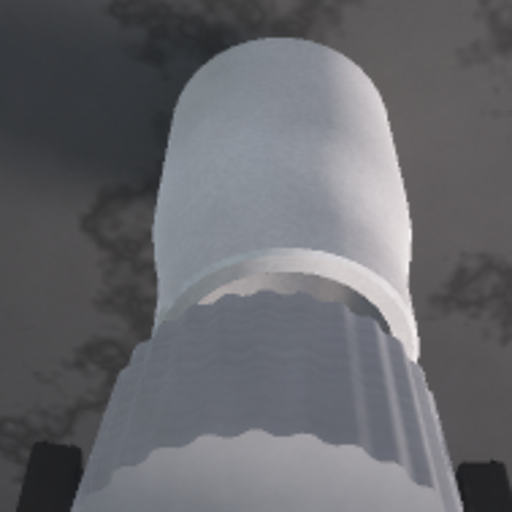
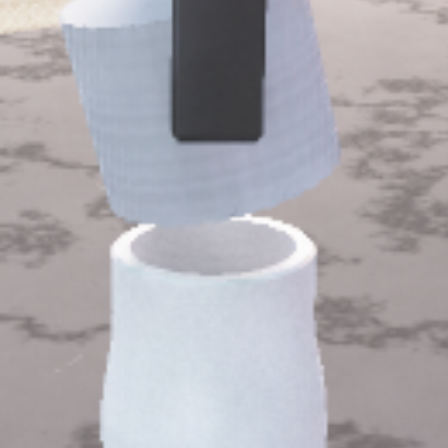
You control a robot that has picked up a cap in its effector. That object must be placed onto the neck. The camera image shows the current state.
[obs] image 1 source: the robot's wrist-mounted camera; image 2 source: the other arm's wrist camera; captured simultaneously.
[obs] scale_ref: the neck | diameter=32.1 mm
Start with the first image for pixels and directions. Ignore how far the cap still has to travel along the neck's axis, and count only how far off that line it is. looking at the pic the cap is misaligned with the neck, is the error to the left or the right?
to the left

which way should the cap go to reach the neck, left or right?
right

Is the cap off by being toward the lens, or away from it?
Away from the lens, 1.7 mm.

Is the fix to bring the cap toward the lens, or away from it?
Toward the lens, 1.7 mm.

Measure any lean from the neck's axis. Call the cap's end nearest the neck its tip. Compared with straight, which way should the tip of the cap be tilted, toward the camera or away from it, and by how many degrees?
Toward the camera, 13°

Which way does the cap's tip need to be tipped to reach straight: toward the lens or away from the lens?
Toward the lens, by 13°.

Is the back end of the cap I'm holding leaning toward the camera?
Yes.
